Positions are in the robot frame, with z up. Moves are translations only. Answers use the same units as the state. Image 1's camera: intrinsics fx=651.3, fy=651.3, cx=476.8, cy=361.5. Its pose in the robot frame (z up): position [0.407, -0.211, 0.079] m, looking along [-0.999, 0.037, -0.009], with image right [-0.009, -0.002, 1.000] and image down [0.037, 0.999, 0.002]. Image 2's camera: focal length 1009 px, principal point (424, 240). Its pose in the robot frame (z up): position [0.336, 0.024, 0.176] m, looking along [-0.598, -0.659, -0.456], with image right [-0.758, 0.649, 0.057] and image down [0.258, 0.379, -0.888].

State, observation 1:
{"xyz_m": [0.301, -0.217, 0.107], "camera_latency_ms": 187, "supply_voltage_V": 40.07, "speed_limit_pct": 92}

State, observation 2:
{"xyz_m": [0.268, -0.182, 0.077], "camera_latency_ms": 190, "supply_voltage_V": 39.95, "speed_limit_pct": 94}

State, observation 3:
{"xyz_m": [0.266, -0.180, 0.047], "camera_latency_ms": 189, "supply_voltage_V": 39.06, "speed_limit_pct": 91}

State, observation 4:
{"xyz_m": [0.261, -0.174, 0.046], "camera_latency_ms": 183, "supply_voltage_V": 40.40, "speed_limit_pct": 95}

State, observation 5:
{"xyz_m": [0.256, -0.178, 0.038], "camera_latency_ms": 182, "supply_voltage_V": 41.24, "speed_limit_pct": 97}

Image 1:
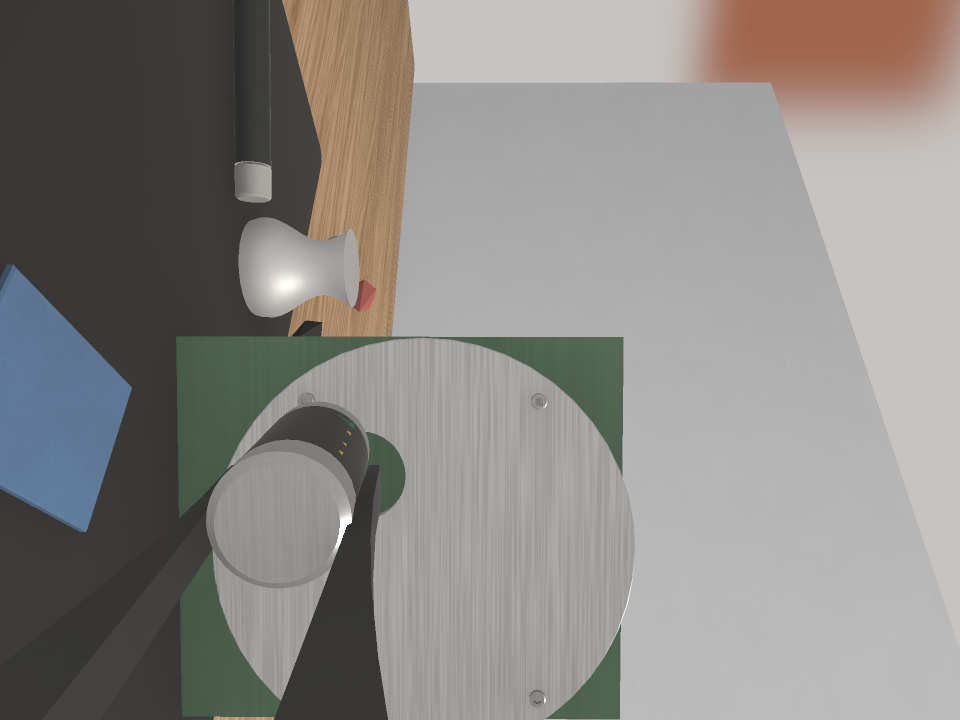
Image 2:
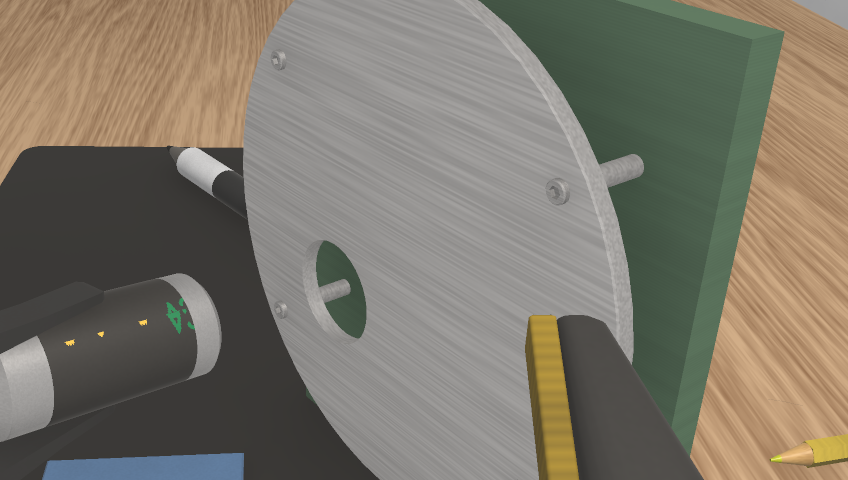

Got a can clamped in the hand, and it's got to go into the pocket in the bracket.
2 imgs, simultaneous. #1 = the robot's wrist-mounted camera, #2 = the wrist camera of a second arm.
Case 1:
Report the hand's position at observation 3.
[0.266, -0.180, 0.047]
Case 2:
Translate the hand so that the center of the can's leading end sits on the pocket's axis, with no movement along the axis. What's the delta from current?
[0.000, 0.015, 0.005]
